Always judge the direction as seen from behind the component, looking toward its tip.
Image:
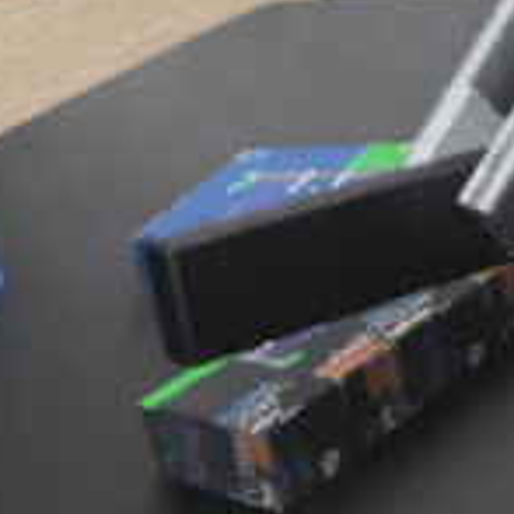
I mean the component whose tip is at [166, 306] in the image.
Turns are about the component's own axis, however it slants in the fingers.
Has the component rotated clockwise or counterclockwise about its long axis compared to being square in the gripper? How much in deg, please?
11° clockwise

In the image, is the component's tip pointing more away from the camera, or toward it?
Toward
